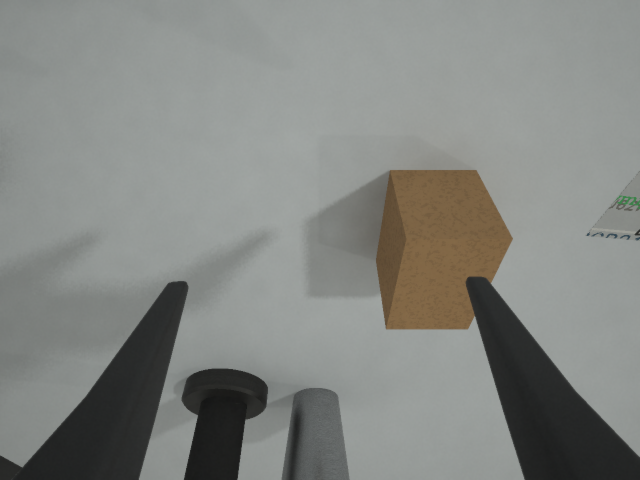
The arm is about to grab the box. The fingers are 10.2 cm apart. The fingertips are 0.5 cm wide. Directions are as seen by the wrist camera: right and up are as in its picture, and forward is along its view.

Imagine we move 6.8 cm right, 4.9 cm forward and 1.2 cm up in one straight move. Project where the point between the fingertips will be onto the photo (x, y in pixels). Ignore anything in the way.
(461, 246)

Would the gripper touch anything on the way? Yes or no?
No
